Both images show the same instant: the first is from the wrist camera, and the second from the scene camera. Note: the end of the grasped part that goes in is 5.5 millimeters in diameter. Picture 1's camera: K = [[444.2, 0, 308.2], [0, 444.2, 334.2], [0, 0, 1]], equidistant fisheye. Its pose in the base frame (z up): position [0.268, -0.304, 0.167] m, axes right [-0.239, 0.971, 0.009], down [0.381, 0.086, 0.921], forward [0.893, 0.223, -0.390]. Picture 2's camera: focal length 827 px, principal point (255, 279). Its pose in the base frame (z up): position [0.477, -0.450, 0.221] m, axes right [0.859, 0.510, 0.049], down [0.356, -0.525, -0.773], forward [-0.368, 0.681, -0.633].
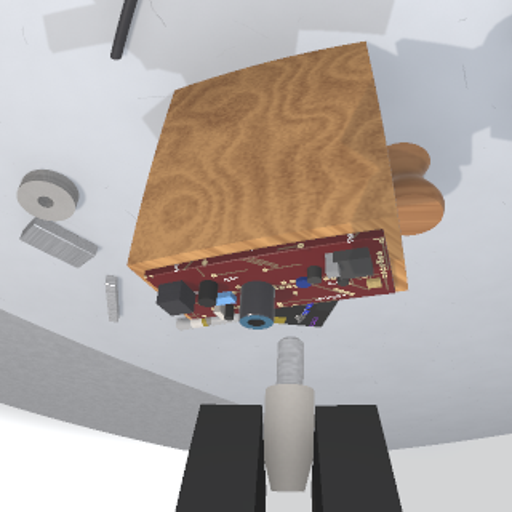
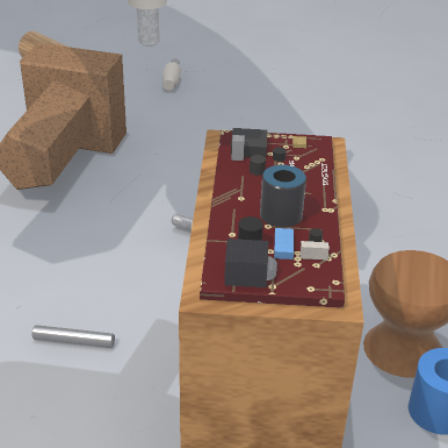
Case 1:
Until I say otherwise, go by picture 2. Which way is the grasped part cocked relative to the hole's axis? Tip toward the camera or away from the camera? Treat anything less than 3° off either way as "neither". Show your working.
If it were straight, the grasped part would be seen about 66° from end-on
It's seen about 66° from end-on
Its rear end leans 66 - 66 = 0°
=> neither
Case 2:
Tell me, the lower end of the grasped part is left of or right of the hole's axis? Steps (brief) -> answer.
Tip at (149, 43), hole at (284, 176)
Gap along the axis ≈ 23.1 mm
Pushed straight in, it lands at (151, 123)
Its miss has a component of 133.6 px left
Scale that way ≈ 3.77 px/mm
Offset = 133.6 / 3.77 = 35.4 mm
=> left
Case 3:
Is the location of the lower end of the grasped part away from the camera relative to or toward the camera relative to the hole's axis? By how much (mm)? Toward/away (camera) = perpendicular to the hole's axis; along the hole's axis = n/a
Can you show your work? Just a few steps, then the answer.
Picture 2: tip at (149, 43), hole at (284, 176)
Picture 1: tip at (290, 340), hole at (256, 322)
Let g be the gap along the axis, d the offset away from picture 2's camera, and s the offset to the right in picture 2
s ≈ -35.4 mm
In picture 2 it looks 31.0 mm out along the axis: 0.85 g + 0.53 d + 0.05 s = 31.0
In picture 1 it looks 7.4 mm across the axis (right is positive): 0.9 d + 0.43 s = 7.4
Solving: g = 22.9 mm, d = 25.1 mm
=> away, 25.1 mm
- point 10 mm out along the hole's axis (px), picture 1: (255, 352)
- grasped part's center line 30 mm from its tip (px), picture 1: (287, 485)
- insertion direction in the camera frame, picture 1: [-0.01, -0.92, 0.39]
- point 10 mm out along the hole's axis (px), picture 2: (287, 141)
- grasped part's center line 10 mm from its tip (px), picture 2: (147, 5)
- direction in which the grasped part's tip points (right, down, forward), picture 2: [-0.04, 0.76, 0.64]
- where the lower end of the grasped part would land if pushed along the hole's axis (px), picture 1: (291, 248)
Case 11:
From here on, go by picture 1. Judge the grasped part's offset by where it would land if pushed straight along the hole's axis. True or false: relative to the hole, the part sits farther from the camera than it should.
False
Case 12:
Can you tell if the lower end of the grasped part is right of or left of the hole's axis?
right
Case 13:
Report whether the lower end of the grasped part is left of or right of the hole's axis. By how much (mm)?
right, 8.9 mm
